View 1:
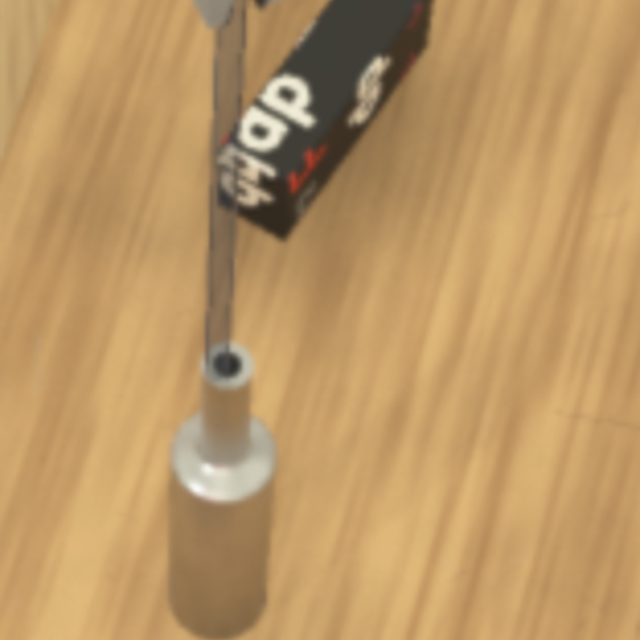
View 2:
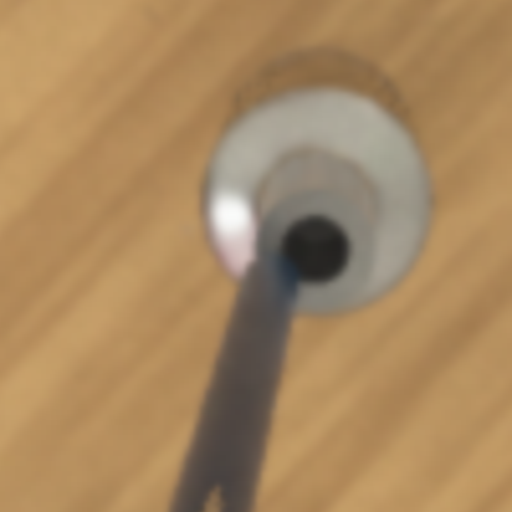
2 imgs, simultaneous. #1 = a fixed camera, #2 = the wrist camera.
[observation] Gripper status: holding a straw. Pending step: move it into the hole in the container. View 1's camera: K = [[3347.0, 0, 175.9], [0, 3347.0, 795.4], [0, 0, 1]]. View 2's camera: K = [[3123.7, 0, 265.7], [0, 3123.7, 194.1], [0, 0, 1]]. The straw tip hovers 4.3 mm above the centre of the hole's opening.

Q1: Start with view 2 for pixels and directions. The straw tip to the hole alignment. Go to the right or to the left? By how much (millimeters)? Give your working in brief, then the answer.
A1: Tip at (270, 282), hole at (315, 250)
Gap along the axis ≈ 4.3 mm
Pushed straight in, it lands at (271, 275)
Its miss has a component of 43.4 px to the left
Scale that way ≈ 13.1 px/mm
Offset = 43.4 / 13.1 = 3.3 mm
So: right, 3.3 mm

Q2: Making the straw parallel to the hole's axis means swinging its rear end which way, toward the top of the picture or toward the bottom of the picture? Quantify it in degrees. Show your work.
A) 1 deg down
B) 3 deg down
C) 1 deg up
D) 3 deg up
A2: Tip at (270, 282)
50 mm back along its center line: (231, 434)
If it were straight, that would be at (256, 390)
The difference has a component of 44.1 px toward the bottom of the picture
At about 16.71 px/mm, that's 44.1 / 16.71 = 2.6 mm
Its rear end leans asin(2.6 / 50) = 3° that way, so its tip points toward the top of the picture
So: D

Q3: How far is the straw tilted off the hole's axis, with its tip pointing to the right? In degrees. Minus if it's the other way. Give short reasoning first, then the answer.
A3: Tip at (270, 282)
50 mm back along its center line: (231, 434)
If it were straight, that would be at (256, 390)
The difference has a component of 24.5 px to the left
At about 16.9 px/mm, that's 24.5 / 16.9 = 1.4 mm
Its rear end leans asin(1.4 / 50) = 2° that way, so its tip points to the right
So: 2

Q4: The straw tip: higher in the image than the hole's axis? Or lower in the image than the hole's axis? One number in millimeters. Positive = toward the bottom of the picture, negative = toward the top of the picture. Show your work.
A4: Tip at (270, 282), hole at (315, 250)
Gap along the axis ≈ 4.3 mm
Pushed straight in, it lands at (271, 275)
Its miss has a component of 25.4 px toward the bottom of the picture
Scale that way ≈ 13.0 px/mm
Offset = 25.4 / 13.0 = 2.0 mm
So: 2.0

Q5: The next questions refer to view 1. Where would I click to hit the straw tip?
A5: (216, 369)

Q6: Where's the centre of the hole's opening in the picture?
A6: (227, 365)

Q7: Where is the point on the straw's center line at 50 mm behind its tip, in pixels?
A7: (222, 242)

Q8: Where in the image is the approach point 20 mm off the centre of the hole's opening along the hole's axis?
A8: (230, 310)

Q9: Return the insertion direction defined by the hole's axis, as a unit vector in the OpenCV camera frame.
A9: [-0.01, 0.36, 0.93]

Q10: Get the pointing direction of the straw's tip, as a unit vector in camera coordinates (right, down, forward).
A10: [-0.01, 0.30, 0.95]

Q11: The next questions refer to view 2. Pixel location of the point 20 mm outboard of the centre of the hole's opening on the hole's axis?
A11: (314, 283)

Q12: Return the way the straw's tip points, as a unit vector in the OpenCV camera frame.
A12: [0.05, -0.15, 0.99]

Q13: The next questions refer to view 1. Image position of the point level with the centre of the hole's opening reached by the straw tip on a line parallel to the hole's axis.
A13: (216, 381)
